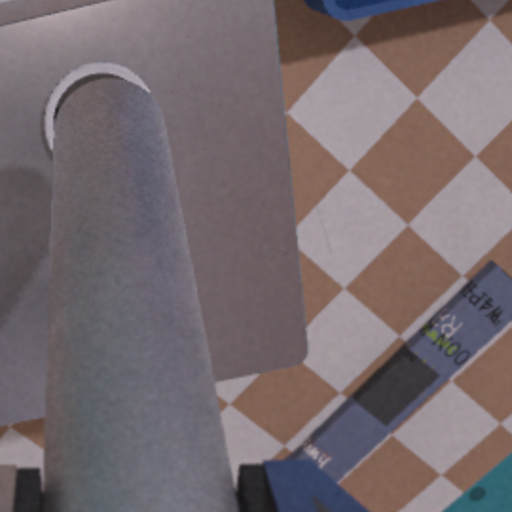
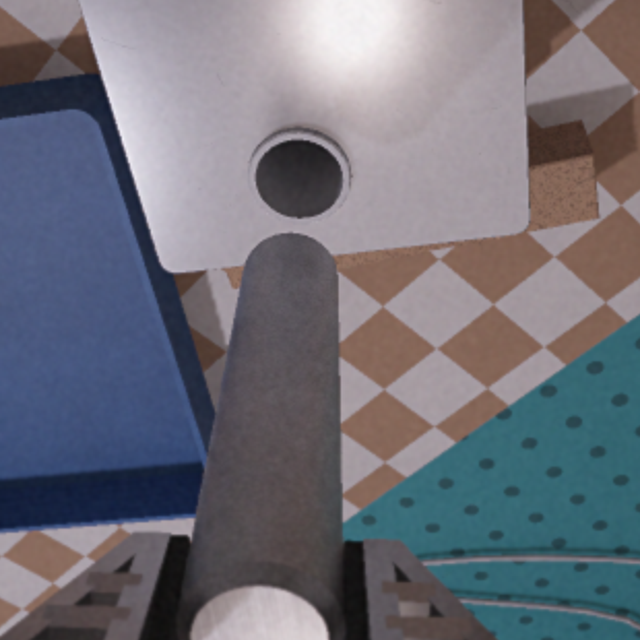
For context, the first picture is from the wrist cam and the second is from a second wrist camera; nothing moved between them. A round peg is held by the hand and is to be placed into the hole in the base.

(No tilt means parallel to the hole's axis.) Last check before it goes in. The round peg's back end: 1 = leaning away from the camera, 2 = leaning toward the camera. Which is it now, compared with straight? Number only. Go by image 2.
2
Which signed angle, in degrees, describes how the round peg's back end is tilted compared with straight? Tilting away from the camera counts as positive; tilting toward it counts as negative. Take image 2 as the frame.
-12°
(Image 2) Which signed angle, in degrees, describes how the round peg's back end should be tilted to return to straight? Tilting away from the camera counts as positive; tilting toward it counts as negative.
+12°
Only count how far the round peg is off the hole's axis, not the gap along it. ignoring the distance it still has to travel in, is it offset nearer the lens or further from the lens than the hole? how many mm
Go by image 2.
further from the lens, 4.9 mm
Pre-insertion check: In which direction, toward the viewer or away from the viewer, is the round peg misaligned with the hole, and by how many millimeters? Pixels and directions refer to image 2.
Away from the viewer, 4.9 mm
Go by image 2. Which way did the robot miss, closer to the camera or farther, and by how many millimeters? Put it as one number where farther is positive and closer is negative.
+4.9 mm
